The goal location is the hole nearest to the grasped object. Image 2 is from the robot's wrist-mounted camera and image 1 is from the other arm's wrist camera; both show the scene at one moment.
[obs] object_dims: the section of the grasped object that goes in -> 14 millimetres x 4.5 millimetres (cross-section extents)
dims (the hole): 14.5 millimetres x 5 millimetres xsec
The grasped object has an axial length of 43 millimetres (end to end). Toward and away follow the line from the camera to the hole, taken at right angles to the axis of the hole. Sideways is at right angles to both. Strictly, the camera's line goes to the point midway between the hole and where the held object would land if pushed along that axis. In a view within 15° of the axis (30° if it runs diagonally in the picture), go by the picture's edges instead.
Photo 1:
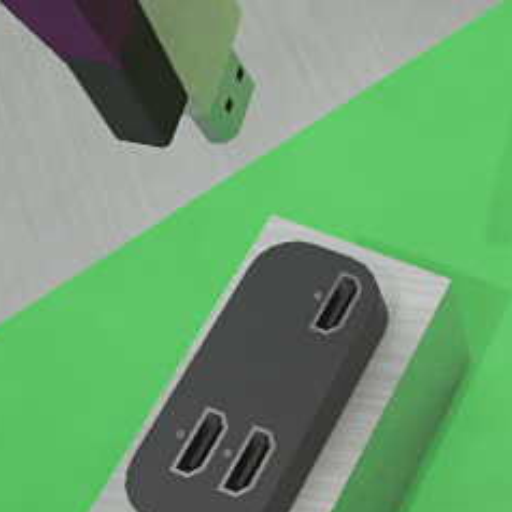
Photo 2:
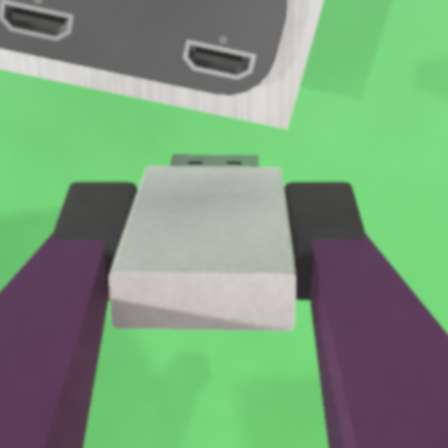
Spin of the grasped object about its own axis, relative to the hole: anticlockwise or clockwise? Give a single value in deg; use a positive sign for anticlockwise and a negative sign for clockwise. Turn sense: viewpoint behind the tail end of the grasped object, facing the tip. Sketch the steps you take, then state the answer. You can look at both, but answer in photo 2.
Across its tip, its midline runs from (172, 166) to (258, 167)
Matched to the hole, that would run from (173, 157) to (257, 176)
So it's rolled about 13° anticlockwise
Answer: 13
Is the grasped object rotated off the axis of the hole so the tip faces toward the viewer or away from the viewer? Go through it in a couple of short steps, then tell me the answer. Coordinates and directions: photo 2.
Tip at (215, 166)
30 mm back along its center line: (207, 249)
If it were straight, that would be at (212, 270)
The difference has a component of 20.1 px toward the viewer
At about 6.67 px/mm, that's 20.1 / 6.67 = 3.0 mm
Its tail end leans asin(3.0 / 30) = 6° that way, so its tip points away from the viewer
Answer: Away
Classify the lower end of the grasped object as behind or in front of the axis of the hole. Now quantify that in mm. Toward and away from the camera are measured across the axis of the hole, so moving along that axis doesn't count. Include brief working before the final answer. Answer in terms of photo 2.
Photo 2: tip at (215, 166), hole at (218, 60)
Photo 1: tip at (235, 110), hole at (338, 304)
Let g be the gap along the axis, d the offset away from photo 2's camera, and s the offset to the right in photo 2
s ≈ 0.1 mm
In photo 2 it looks 17.3 mm out along the axis: 0.32 g + 0.95 d = 17.3
In photo 1 it looks 33.7 mm out along the axis: 0.58 g - 0.52 d + 0.63 s = 33.7
Solving: g = 57.1 mm, d = -1.0 mm
Answer: In front, 1.0 mm
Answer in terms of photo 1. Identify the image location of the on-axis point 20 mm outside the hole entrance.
(311, 251)
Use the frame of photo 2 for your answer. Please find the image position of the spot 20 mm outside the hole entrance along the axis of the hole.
(217, 91)
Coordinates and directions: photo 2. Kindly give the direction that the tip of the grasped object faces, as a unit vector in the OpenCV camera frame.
[0.02, -0.31, 0.95]
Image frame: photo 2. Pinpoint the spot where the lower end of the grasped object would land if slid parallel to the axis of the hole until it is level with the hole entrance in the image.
(219, 57)
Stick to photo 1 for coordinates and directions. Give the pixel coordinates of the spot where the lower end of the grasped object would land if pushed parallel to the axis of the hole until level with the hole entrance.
(335, 303)
